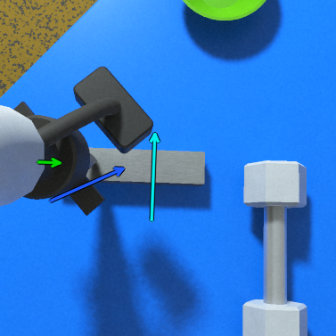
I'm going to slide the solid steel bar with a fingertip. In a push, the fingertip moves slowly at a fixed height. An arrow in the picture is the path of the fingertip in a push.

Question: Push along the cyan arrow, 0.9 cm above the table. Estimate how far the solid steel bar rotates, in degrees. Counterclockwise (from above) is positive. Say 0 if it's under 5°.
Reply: 39
